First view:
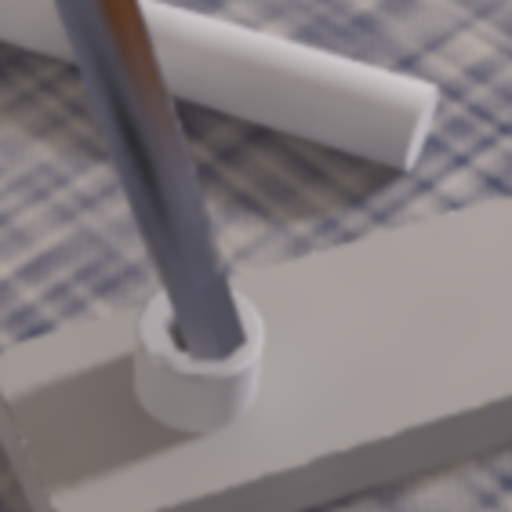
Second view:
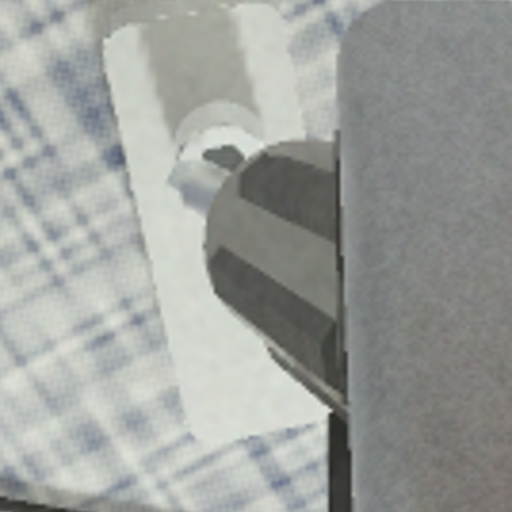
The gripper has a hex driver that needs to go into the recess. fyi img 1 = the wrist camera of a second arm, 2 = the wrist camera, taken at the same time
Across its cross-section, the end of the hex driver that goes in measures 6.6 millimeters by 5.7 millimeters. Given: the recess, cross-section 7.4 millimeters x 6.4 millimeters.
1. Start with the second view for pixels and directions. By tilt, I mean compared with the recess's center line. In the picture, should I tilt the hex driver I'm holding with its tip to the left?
No
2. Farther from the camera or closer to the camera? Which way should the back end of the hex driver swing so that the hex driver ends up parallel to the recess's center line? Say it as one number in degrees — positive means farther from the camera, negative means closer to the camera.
15
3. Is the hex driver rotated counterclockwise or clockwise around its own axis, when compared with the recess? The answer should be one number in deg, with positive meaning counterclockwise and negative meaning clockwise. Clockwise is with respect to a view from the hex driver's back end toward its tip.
-10
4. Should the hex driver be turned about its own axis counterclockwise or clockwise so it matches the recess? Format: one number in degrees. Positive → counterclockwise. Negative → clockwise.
10
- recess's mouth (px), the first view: (199, 327)
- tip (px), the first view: (216, 342)
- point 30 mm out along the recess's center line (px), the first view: (220, 107)
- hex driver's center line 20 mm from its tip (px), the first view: (161, 185)
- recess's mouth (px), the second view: (223, 169)
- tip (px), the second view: (190, 181)
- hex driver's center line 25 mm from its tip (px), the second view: (236, 205)
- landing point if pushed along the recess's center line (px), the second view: (189, 172)
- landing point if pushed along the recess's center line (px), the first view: (214, 361)
